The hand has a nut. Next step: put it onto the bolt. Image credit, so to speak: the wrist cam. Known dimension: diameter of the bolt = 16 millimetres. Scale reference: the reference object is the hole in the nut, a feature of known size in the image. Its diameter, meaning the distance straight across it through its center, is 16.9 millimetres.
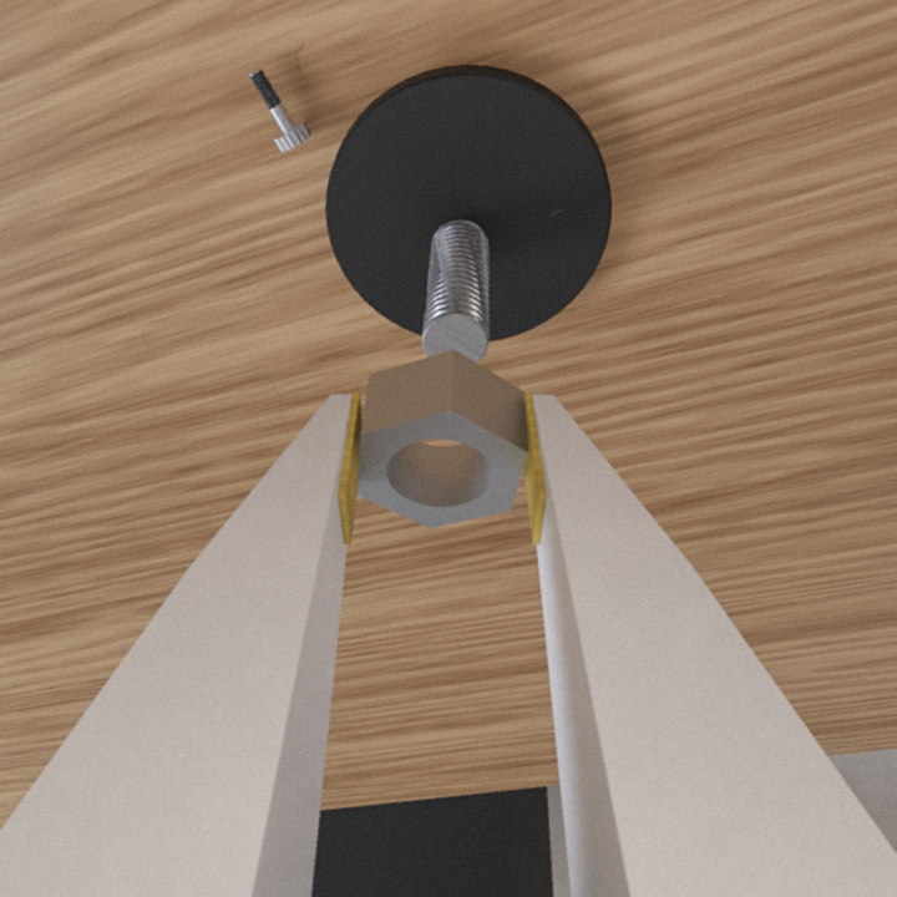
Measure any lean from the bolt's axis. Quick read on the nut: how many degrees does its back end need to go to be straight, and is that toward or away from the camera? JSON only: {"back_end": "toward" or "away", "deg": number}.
{"back_end": "toward", "deg": 6}
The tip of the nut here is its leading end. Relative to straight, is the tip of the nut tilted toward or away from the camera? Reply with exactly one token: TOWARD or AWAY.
TOWARD
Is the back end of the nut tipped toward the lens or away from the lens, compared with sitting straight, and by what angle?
Away from the lens, 6°
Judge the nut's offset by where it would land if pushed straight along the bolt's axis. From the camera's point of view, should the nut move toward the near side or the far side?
Toward the far side.
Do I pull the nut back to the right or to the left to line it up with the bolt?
right
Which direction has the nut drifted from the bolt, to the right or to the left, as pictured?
It has drifted to the left.
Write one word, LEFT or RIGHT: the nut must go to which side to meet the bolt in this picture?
RIGHT
